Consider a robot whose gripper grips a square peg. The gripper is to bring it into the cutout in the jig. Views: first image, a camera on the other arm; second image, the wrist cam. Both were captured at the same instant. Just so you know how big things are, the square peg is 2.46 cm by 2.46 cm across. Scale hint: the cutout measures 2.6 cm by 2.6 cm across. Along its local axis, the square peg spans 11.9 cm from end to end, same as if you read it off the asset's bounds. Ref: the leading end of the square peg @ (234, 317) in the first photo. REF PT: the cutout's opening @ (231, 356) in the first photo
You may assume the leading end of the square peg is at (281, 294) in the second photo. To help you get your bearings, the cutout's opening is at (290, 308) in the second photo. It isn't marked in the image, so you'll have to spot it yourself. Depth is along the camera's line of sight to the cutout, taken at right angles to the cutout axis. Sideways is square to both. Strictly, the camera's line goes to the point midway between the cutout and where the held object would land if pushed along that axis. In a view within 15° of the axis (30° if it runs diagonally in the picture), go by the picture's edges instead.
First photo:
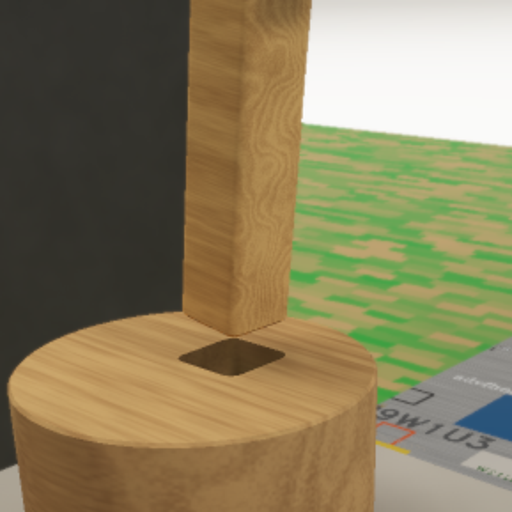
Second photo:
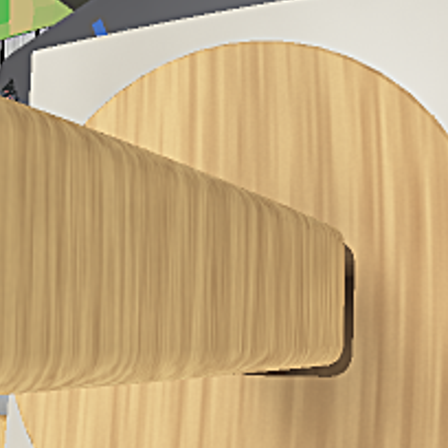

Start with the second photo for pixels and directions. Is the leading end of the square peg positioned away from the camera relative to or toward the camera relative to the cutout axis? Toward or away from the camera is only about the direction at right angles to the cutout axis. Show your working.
The second photo: tip at (281, 294), cutout at (290, 308)
The first photo: tip at (234, 317), cutout at (231, 356)
Let g be the gap along the axis, d the offset away from the second photo's camera, and s the offset downward in the second photo
s ≈ -1.5 mm
In the second photo it looks 2.5 mm out along the axis: 0.35 g + 0.94 d + 0.01 s = 2.5
In the first photo it looks 11.9 mm out along the axis: 0.94 g - 0.11 d - 0.33 s = 11.9
Solving: g = 11.9 mm, d = -1.8 mm
So: toward
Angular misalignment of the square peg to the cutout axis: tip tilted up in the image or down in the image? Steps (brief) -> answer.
Tip at (281, 294)
50 mm back along its center line: (156, 278)
If it were straight, that would be at (158, 231)
The difference has a component of 42.7 px down in the image
At about 7.65 px/mm, that's 42.7 / 7.65 = 5.6 mm
Its back end leans asin(5.6 / 50) = 6° that way, so its tip points up in the image
So: up
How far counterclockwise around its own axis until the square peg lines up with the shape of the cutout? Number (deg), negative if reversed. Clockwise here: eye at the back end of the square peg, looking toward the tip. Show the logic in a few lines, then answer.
Across its tip, its midline runs from (280, 356) to (281, 233)
Matched to the cutout, that would run from (281, 356) to (280, 233)
So it's rolled about 1° clockwise
So: 1
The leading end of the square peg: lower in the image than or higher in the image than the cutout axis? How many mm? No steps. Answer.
higher, 1.5 mm
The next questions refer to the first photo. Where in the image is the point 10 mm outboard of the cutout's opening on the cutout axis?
(230, 325)
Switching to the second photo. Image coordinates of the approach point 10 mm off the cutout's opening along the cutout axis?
(273, 300)
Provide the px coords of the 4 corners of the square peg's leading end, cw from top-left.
(226, 234), (339, 231), (338, 359), (224, 354)
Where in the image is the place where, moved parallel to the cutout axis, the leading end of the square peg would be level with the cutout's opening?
(300, 305)
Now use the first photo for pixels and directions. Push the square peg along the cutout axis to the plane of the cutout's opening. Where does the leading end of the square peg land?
(235, 354)
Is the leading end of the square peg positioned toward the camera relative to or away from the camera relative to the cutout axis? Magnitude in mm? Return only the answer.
away, 2.0 mm
